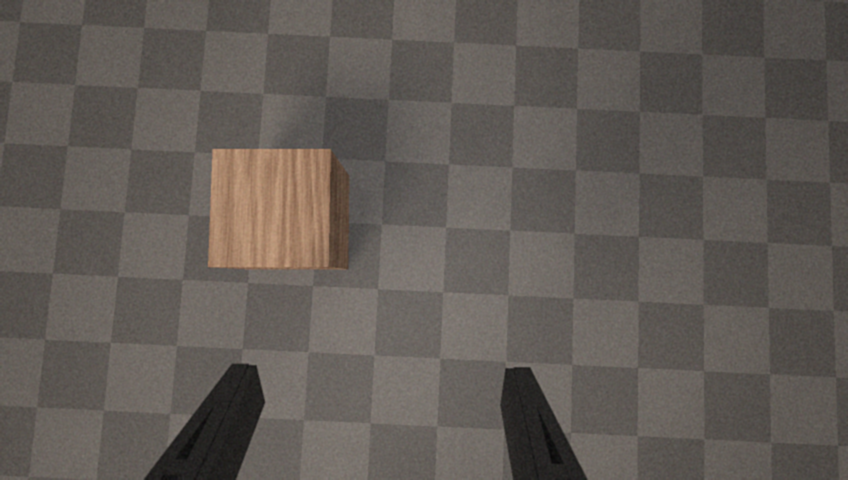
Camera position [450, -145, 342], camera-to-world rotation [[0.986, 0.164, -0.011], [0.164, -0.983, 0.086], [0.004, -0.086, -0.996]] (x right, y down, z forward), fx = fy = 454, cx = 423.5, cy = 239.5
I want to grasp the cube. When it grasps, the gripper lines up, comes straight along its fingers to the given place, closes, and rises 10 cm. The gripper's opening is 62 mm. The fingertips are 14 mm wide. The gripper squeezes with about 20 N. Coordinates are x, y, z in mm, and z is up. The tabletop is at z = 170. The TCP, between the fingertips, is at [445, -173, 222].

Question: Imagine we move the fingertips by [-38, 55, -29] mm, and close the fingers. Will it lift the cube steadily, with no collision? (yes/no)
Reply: yes

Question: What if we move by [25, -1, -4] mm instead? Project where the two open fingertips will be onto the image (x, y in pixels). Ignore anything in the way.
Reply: [360, 399] and [593, 402]

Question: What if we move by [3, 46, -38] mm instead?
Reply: [333, 225] and [510, 228]

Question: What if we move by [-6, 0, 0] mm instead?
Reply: [238, 379] and [478, 382]
